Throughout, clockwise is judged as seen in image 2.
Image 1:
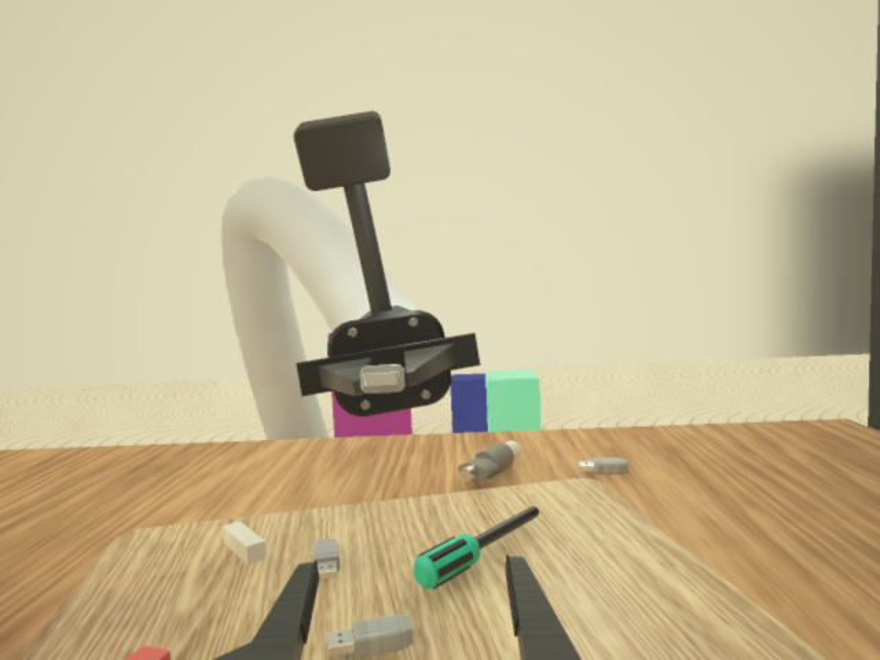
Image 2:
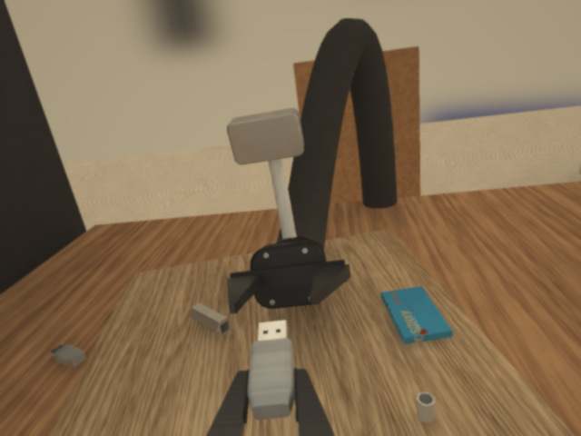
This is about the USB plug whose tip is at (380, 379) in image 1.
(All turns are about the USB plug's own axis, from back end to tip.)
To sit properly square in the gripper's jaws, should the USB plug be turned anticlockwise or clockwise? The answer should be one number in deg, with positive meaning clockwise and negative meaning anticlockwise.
7
